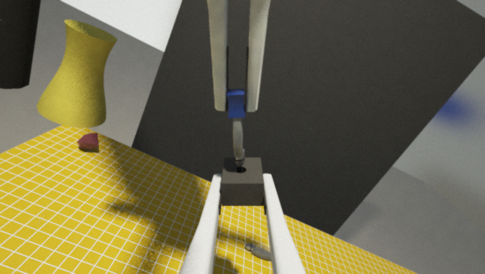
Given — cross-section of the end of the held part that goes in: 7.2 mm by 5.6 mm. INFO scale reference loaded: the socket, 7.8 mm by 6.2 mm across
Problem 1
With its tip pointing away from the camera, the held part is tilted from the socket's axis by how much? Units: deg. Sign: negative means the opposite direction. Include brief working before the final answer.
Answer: If it were straight, the held part would be seen about 58° from end-on
It's seen about 58° from end-on
Its tail end leans 58 - 58 = 0°
Final answer: 0
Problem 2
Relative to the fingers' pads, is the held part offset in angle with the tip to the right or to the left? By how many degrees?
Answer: 4° right
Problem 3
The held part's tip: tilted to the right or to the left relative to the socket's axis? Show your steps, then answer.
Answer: Tip at (239, 165)
30 mm back along its center line: (237, 121)
If it were straight, that would be at (239, 121)
The difference has a component of 1.9 px to the left
At about 1.72 px/mm, that's 1.9 / 1.72 = 1.1 mm
Its tail end leans asin(1.1 / 30) = 2° that way, so its tip points to the right
Final answer: Right
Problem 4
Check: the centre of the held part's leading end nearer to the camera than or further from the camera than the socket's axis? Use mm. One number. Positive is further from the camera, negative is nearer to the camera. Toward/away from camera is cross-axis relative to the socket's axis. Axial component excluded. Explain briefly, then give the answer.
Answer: Tip at (239, 165), socket at (240, 169)
Gap along the axis ≈ 2.9 mm
Pushed straight in, it lands at (239, 169)
Its miss has a component of 0.2 px further from the camera
Scale that way ≈ 0.85 px/mm
Offset = 0.2 / 0.85 = 0.2 mm
Final answer: +0.2
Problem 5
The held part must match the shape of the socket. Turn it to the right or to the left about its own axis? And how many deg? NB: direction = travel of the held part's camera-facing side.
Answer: Hard to tell from this view: probably between 25° left and 13° right. A closer look or another angle would help.
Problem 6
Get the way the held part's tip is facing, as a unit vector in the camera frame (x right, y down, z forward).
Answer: [0.04, 0.91, 0.42]
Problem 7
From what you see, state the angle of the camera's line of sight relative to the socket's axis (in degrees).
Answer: 57
